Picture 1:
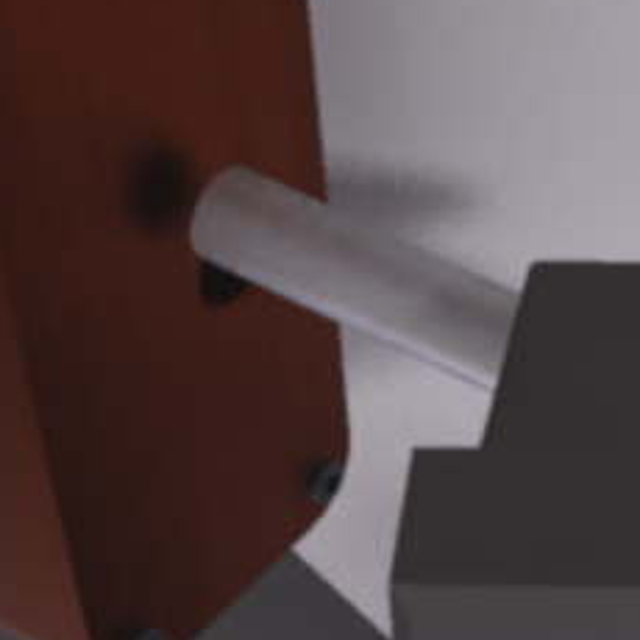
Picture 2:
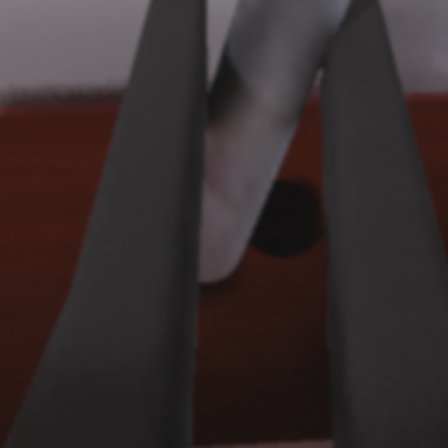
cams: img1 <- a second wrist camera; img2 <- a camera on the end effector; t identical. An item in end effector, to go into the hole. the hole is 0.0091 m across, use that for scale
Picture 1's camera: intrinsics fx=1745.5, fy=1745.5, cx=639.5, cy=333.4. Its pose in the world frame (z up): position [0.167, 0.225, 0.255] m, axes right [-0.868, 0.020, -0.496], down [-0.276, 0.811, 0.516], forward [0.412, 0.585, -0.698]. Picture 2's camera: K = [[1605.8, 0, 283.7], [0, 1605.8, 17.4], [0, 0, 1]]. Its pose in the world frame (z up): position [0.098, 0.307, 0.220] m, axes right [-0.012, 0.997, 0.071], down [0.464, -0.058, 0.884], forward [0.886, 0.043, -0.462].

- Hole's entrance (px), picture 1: (236, 261)
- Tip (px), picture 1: (222, 212)
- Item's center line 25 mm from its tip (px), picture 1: (465, 324)
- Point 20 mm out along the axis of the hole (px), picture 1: (412, 330)
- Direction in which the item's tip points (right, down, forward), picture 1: [-0.88, -0.39, 0.28]
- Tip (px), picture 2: (202, 244)
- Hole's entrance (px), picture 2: (282, 214)
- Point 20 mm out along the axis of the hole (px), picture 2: (294, 143)
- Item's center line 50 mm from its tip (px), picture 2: (287, 13)
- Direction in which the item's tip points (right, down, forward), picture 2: [-0.18, 0.50, 0.85]
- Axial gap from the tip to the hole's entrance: 3 mm
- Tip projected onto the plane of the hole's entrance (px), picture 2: (202, 255)
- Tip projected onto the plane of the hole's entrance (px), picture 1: (191, 200)
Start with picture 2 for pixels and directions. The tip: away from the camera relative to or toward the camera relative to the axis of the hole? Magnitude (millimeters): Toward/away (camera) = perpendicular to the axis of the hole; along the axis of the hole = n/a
Toward, 6 mm
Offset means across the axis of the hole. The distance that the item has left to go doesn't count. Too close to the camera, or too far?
Too close.
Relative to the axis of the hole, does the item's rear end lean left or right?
Right
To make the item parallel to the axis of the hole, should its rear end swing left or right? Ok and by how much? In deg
Left, 6 deg
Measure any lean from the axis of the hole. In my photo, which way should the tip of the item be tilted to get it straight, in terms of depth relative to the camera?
Away from the camera
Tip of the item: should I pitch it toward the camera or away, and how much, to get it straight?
Away, 3°
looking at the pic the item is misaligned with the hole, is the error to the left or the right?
to the left
